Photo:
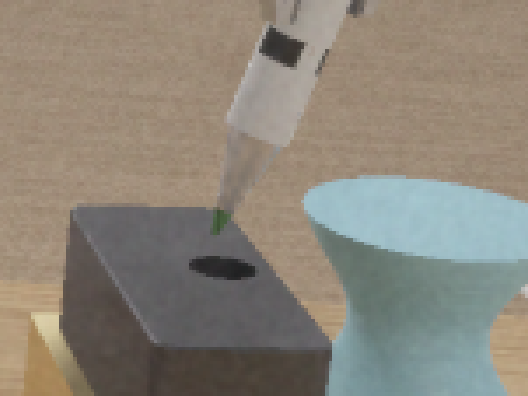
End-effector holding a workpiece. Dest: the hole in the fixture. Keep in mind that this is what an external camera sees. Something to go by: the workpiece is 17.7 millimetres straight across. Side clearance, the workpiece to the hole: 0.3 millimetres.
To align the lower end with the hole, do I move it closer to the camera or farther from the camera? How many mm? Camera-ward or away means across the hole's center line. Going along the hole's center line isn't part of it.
Hard to tell from this view: probably between 2.0 mm closer and 11.0 mm farther. I'd look again from closer, or from another side.

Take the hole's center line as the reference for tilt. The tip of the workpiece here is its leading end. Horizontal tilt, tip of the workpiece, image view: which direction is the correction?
Right

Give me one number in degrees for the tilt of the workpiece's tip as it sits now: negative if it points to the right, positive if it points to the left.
+16°
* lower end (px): (214, 234)
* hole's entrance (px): (223, 267)
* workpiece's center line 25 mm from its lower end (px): (250, 148)
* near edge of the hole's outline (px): (221, 279)
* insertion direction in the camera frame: [-0.11, 0.94, 0.33]
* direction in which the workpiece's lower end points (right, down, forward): [-0.38, 0.89, 0.25]

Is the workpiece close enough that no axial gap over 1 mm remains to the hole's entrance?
no
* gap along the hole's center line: 9.0 mm
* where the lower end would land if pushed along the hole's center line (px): (210, 267)
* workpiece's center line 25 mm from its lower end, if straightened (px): (224, 143)
